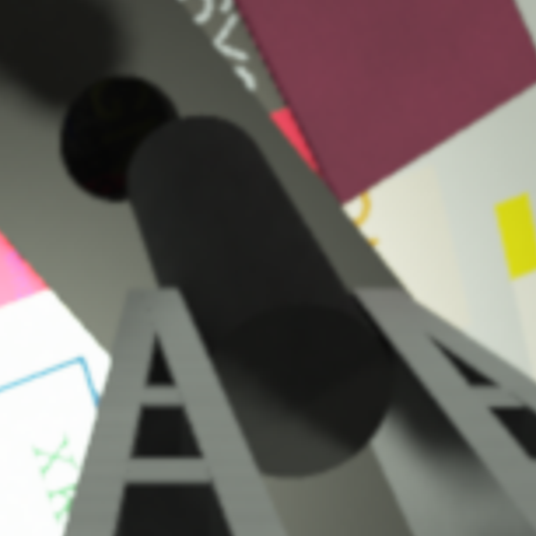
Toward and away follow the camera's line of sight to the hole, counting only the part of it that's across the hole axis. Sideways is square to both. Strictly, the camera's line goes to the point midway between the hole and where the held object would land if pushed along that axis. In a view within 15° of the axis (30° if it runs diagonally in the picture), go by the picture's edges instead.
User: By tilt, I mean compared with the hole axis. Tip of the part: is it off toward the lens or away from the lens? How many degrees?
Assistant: Away from the lens, 8°

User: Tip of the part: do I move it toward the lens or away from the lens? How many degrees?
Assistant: Toward the lens, 8°

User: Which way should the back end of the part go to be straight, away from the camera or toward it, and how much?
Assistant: Away from the camera, 8 degrees.

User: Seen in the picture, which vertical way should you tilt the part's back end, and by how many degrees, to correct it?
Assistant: Up, 12°

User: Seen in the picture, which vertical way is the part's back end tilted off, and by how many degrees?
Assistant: Down, 12°

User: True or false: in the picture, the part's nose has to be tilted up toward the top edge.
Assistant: False

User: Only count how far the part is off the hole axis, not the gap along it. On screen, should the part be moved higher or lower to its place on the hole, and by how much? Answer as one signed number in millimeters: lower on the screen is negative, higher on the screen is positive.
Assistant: +1 mm
